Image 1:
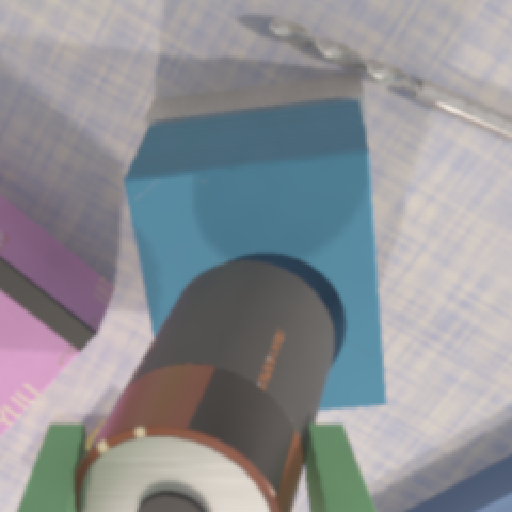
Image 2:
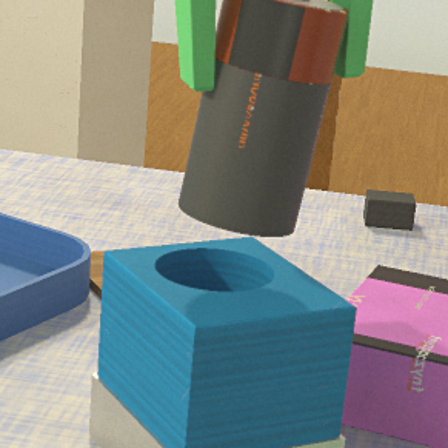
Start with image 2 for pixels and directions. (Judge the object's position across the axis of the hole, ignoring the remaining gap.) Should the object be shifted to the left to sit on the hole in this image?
Yes
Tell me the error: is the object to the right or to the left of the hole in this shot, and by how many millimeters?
To the right, 4.7 millimeters
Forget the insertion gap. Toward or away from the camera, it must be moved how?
Away from the camera
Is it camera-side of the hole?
Yes.
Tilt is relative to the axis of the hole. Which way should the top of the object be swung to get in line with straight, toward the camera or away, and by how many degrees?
Toward the camera, 3.6°
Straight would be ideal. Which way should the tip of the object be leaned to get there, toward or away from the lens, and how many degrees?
Away from the lens, 3.6°
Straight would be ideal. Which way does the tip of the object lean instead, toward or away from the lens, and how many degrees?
Toward the lens, 3.6°
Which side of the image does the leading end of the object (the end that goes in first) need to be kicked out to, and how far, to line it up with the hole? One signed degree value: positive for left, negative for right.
-7.7°
